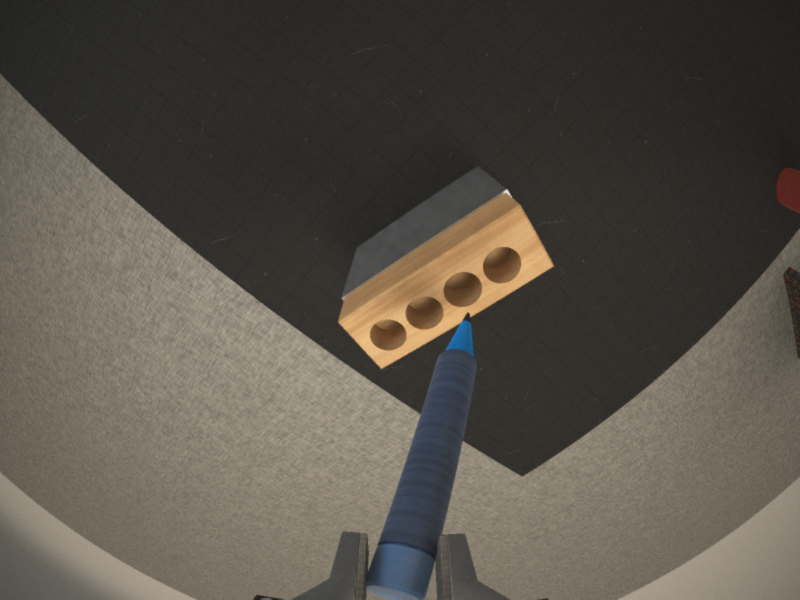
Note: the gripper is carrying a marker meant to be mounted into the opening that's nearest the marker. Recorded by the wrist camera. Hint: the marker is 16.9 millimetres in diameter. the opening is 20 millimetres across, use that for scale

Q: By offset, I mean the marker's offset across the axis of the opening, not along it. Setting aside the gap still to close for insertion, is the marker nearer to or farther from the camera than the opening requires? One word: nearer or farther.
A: farther
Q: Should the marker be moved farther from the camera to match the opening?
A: No
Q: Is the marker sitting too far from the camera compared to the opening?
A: Yes
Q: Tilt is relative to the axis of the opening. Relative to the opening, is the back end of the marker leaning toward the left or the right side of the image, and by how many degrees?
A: Toward the left side, 16 degrees
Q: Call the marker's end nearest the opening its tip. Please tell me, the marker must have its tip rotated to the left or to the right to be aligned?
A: To the left.
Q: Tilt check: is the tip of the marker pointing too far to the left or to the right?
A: right
